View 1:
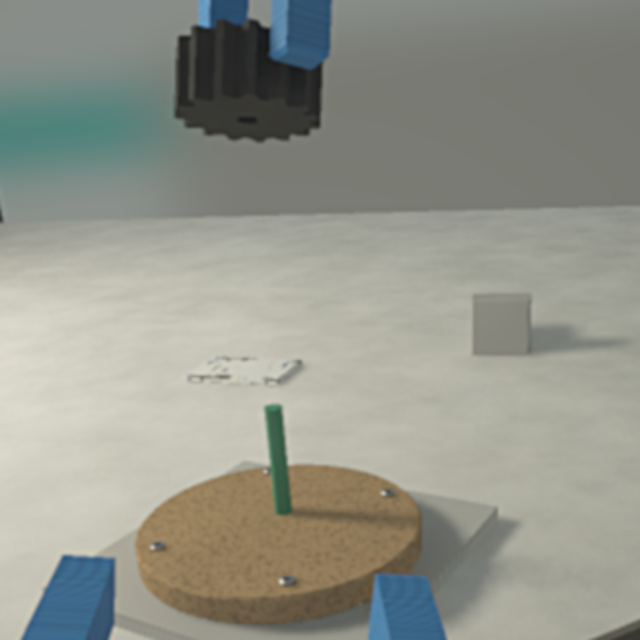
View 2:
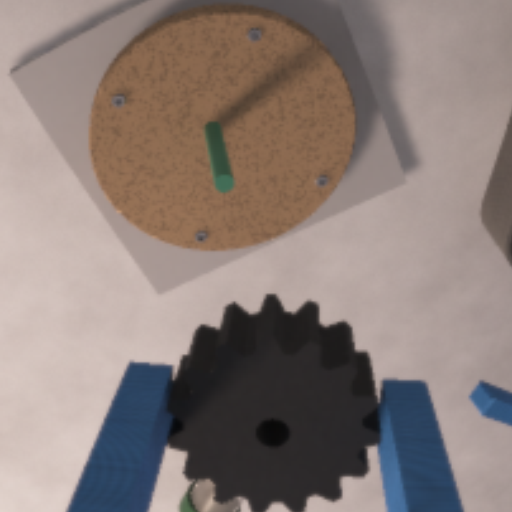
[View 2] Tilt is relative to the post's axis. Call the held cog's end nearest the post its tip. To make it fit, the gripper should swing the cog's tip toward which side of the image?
Left
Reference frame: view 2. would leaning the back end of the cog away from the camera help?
yes
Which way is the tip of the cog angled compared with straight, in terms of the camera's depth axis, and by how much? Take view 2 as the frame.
Away from the camera, 18°
